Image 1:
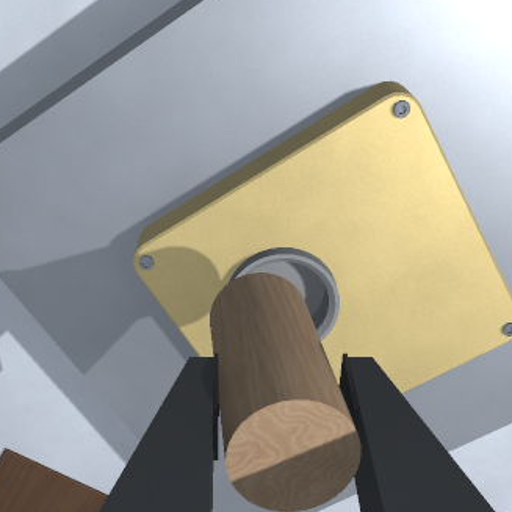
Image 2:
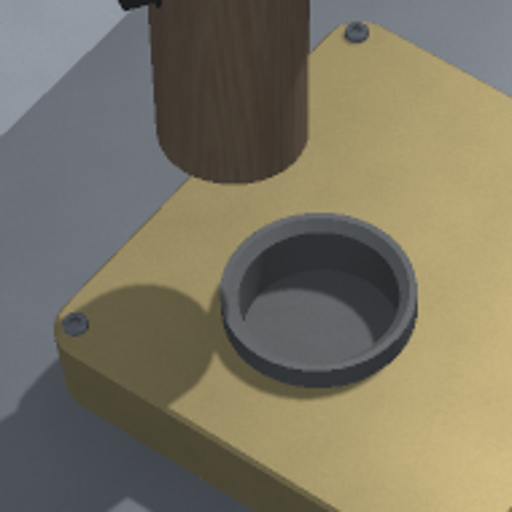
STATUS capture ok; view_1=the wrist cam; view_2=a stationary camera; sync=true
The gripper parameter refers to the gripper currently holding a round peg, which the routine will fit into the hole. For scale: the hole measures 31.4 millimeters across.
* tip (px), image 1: (258, 318)
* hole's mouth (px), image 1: (282, 307)
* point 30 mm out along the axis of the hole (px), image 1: (288, 352)
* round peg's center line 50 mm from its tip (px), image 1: (281, 411)
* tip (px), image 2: (232, 129)
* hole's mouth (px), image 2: (318, 290)
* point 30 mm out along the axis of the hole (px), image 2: (311, 190)
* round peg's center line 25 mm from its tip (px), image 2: (229, 25)
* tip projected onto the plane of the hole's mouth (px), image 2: (245, 250)
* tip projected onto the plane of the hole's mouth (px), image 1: (254, 267)
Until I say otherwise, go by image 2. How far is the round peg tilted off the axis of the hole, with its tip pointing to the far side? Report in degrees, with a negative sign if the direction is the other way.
-4
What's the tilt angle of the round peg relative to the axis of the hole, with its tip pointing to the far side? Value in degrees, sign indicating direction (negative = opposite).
-4
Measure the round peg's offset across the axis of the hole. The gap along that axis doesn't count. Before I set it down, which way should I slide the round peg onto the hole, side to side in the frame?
Right
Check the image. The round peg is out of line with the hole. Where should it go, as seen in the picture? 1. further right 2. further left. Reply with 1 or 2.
1
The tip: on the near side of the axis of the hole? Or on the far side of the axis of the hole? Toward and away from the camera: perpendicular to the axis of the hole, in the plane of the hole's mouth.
far side
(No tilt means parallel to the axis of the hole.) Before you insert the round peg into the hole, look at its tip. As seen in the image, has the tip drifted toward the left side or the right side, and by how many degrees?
The left side, 3 degrees
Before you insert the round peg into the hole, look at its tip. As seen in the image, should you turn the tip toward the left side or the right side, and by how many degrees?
The right side, 3 degrees
